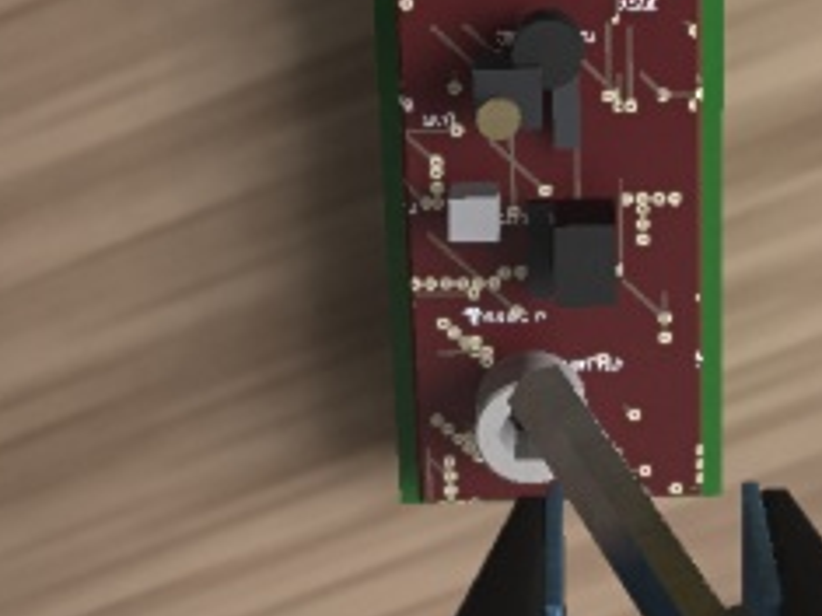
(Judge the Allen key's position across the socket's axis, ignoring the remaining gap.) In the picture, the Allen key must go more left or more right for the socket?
More left

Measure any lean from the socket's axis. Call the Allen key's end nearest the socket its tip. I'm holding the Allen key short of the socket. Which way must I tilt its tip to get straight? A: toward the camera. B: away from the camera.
B

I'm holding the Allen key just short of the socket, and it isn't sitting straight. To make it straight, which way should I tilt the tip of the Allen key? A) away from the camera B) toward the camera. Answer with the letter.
A

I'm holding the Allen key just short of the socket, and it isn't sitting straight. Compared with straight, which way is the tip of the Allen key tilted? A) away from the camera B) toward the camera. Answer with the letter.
B

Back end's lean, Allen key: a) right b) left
a

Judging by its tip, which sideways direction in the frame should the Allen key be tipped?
Right

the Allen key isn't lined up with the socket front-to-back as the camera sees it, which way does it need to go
back, away from the camera
